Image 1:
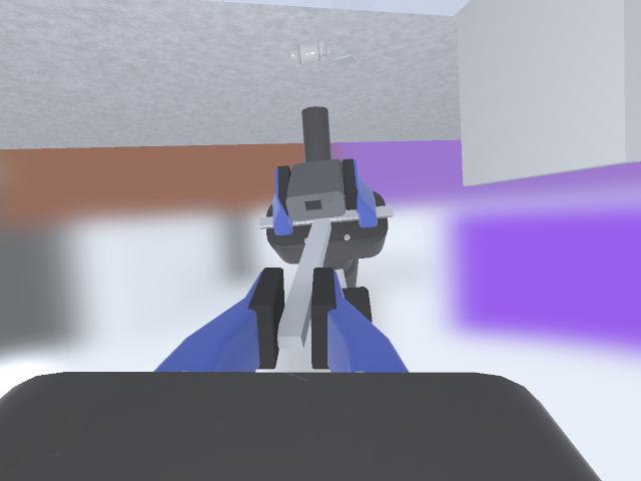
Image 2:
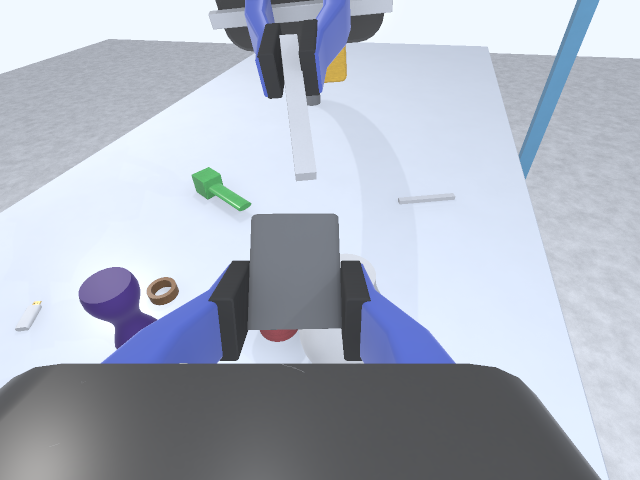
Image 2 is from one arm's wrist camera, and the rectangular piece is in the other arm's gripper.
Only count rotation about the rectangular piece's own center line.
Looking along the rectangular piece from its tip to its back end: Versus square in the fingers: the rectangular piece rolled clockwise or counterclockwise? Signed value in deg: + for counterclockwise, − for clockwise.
-8
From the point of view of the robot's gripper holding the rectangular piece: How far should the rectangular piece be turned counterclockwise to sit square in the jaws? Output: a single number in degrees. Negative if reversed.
-8
